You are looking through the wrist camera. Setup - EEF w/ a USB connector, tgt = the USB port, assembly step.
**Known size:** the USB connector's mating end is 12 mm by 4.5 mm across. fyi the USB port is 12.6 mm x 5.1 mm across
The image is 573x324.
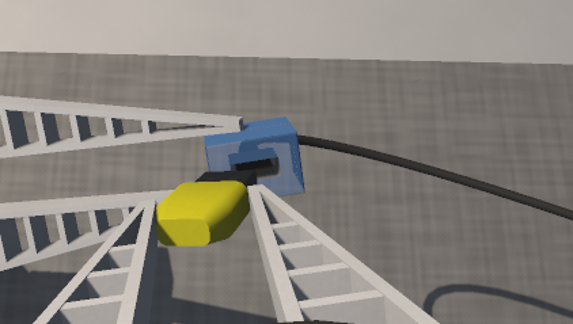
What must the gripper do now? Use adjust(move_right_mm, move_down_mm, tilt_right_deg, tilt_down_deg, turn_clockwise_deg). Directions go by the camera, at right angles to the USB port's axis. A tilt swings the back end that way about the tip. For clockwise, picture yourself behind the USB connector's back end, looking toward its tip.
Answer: adjust(7.7, 4.4, 21, -5, -1)
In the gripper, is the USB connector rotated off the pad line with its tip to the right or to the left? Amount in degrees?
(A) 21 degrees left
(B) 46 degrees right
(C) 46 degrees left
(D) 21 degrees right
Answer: D
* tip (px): (231, 180)
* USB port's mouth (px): (255, 170)
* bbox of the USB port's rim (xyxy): [230, 157, 281, 183]
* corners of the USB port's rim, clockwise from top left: (230, 164), (278, 157), (281, 175), (233, 183)
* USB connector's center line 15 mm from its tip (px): (208, 204)
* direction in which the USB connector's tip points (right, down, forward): [0.28, -0.26, 0.92]
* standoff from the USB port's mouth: 25.9 mm
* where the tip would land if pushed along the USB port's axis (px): (226, 154)
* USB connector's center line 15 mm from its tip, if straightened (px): (235, 199)
